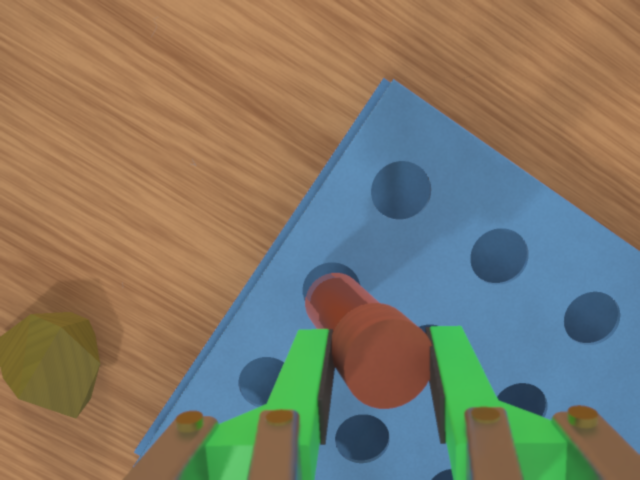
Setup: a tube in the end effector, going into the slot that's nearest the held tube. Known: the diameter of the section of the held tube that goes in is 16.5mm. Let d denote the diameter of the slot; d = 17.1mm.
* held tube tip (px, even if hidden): (333, 300)
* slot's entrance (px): (331, 290)
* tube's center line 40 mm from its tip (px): (376, 349)
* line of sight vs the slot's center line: 19.0°
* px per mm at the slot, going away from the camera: 3.2
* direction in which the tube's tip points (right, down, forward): [-0.22, -0.18, 0.96]
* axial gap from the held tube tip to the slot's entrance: 8.8 mm
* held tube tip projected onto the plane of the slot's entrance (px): (331, 290)

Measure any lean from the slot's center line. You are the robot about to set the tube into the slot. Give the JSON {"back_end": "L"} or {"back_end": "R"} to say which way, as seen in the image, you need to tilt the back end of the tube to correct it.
{"back_end": "L"}

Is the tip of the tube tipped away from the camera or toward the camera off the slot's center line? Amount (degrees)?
away, 2.0°

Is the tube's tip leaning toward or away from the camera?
It's leaning away from the camera.

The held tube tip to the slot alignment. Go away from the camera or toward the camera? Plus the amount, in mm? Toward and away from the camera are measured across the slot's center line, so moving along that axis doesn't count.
toward, 0.1 mm
